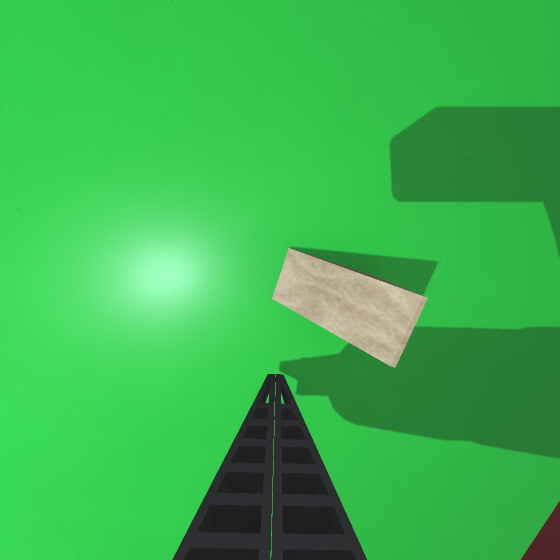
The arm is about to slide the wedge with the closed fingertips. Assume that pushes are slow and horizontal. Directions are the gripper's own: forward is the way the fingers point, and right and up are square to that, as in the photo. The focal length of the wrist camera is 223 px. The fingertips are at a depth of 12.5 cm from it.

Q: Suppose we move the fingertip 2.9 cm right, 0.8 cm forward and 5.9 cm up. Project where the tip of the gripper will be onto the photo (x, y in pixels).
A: [334, 275]

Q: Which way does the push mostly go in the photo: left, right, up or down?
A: up

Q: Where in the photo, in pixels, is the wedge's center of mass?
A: [343, 298]

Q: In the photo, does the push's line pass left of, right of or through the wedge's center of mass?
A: Left of it

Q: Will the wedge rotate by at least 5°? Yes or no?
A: Yes

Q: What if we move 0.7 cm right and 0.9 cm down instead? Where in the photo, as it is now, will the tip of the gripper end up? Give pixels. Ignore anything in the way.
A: [288, 391]
